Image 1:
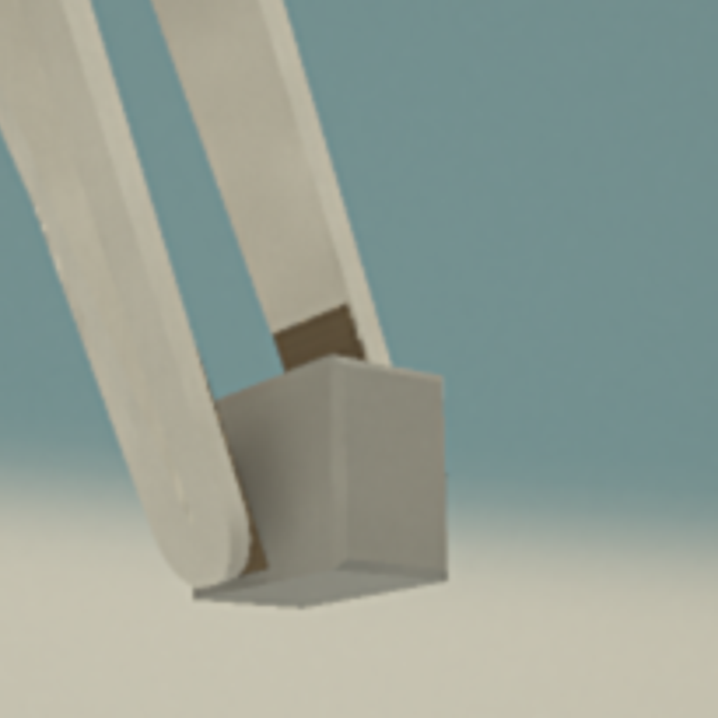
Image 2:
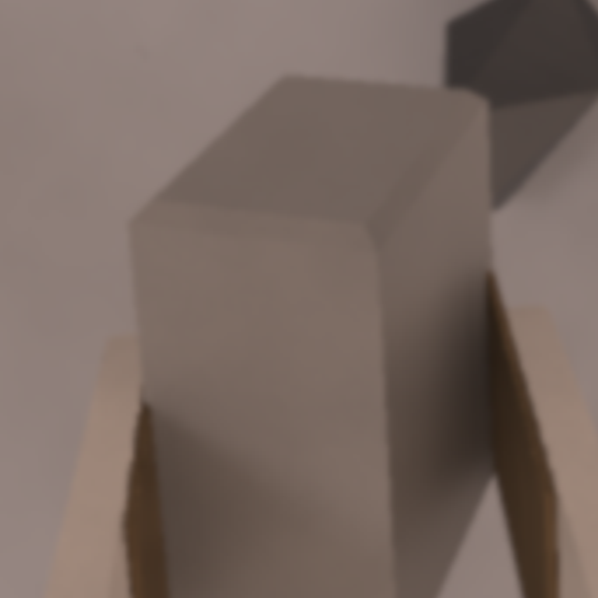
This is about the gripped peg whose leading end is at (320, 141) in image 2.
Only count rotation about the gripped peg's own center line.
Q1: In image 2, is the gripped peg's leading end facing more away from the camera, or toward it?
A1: Toward

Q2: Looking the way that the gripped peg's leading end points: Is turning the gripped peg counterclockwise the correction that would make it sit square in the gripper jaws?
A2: No
